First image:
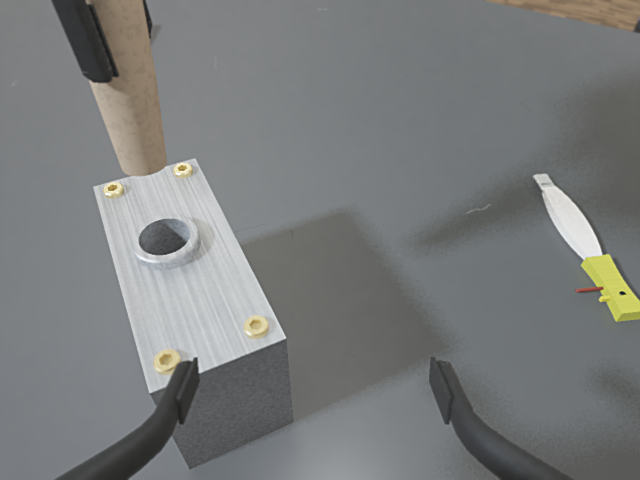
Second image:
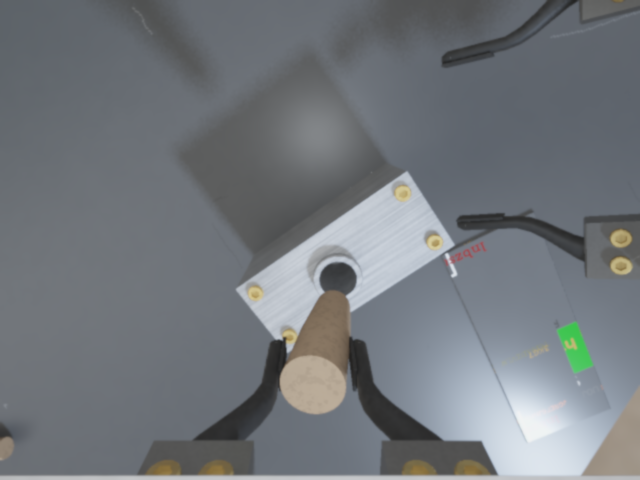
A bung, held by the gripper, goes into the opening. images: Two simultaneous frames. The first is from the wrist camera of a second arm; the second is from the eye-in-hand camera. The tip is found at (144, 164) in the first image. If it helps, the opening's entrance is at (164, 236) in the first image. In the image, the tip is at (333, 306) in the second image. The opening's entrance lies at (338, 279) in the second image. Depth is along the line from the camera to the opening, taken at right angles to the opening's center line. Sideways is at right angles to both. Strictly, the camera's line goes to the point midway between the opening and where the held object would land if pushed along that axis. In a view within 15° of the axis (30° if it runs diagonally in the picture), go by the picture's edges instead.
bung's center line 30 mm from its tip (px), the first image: (113, 39)
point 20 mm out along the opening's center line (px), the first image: (146, 180)
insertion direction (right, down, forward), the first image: [0.01, 0.68, 0.74]
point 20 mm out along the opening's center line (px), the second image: (340, 300)
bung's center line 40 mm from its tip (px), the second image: (313, 379)
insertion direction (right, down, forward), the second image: [0.00, -0.25, 0.97]
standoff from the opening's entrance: 0.0226 m
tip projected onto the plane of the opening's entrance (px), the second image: (331, 281)
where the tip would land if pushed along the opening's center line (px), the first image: (165, 229)
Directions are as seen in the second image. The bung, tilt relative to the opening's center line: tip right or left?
right
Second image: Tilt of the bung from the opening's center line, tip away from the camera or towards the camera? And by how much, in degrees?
0°
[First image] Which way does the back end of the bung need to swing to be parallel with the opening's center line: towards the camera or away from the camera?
towards
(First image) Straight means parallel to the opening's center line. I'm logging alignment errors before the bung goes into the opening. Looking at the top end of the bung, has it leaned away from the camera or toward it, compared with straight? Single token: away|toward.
away
